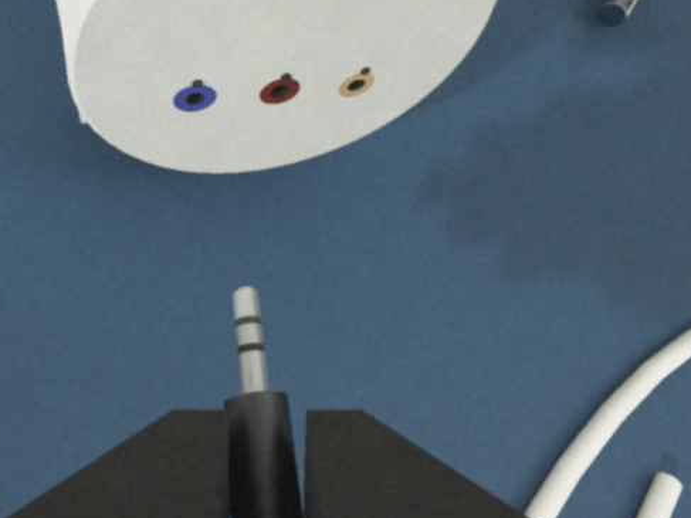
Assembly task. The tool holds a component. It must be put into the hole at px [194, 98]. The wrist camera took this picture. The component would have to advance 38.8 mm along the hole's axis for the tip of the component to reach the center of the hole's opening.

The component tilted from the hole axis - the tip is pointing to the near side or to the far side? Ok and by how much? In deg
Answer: 9 degrees to the far side

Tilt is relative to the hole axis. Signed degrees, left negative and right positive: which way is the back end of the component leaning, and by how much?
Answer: -8°

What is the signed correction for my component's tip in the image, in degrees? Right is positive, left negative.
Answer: -8°

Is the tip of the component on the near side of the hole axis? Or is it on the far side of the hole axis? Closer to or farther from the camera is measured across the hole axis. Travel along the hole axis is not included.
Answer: near side
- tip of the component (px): (244, 290)
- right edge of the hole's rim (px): (204, 96)
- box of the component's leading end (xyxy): [236, 286, 253, 293]
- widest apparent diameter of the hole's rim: 20 px
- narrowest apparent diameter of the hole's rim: 12 px
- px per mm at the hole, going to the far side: 3.2
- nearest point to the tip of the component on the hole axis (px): (244, 303)
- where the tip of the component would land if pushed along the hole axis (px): (190, 67)
